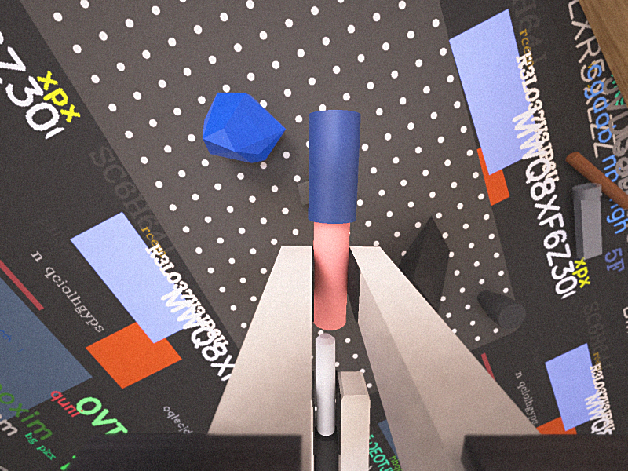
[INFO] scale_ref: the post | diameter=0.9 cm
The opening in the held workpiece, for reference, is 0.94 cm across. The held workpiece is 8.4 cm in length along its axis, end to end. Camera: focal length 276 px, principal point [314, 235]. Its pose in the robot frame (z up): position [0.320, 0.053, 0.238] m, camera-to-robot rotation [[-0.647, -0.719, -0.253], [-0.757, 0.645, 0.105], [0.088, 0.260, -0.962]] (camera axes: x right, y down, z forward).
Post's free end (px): [325, 335]
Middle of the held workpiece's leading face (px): [329, 321]
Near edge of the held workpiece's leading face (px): [329, 330]
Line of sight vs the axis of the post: 60 degrees
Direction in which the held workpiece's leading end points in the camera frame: [-0.01, 0.97, 0.24]
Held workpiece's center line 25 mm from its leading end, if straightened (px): [329, 266]
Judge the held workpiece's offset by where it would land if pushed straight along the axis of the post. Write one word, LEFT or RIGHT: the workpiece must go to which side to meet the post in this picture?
LEFT
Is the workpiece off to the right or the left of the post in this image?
The right
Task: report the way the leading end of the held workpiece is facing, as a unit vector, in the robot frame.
[-0.75, 0.66, 0.02]
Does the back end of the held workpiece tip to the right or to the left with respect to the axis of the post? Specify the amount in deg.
1 degree right
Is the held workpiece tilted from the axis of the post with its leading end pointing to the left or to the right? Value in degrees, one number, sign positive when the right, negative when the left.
-1
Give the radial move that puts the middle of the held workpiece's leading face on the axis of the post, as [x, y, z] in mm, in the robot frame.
[0.6, 1.2, -4.2]
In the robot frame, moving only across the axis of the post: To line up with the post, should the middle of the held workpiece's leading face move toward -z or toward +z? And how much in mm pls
4 mm -z
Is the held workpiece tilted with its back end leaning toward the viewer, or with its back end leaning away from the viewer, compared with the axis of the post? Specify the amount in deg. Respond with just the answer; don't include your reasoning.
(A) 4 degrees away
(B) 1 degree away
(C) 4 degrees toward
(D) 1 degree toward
C
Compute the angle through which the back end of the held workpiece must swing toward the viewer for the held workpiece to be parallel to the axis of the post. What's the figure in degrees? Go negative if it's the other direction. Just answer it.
-4
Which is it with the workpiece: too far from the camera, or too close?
Too close to the camera, 4 mm.
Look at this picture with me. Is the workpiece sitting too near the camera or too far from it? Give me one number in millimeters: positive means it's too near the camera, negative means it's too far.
+4 mm
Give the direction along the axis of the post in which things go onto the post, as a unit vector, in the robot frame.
[-0.76, 0.64, 0.09]
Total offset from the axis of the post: 4 mm
